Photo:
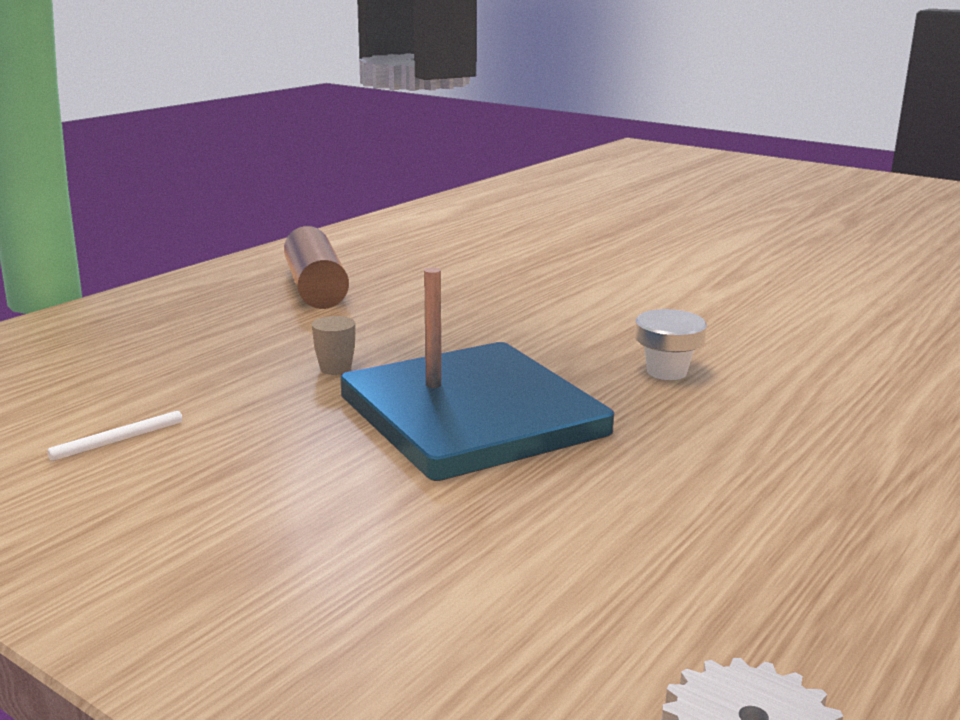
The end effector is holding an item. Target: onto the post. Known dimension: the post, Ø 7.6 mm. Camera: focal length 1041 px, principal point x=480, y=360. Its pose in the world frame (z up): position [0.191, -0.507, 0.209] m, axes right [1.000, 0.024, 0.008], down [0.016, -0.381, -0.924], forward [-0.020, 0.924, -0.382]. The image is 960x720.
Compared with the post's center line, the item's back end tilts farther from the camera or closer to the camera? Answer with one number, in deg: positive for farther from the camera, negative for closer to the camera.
0

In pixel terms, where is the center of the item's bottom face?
x=415, y=83

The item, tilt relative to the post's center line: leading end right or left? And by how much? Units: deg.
0 degrees

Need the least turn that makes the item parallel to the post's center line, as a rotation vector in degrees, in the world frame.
[0, 0, 0]

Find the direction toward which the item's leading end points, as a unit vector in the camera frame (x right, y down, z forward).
[-0.01, 0.92, 0.38]

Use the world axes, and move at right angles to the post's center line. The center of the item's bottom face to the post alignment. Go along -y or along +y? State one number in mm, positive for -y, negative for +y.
31.2

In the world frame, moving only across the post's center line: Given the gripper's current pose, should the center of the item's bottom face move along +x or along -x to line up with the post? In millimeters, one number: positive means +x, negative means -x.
9.0

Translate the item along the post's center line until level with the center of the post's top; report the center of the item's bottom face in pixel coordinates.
x=417, y=250

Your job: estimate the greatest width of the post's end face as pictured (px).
17

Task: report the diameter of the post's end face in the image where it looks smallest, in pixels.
5

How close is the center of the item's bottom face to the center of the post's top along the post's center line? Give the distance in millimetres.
77.6 mm

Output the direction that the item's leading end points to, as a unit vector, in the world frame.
[0.00, 0.00, -1.00]

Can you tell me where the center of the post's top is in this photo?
x=432, y=270

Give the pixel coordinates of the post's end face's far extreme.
x=432, y=267

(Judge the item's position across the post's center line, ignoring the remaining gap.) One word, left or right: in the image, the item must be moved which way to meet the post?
right

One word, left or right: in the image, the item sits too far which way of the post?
left

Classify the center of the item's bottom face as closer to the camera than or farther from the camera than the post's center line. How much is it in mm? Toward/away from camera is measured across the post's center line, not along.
31.8 mm farther

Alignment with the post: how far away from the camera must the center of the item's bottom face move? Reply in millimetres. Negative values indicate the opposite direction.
-31.8
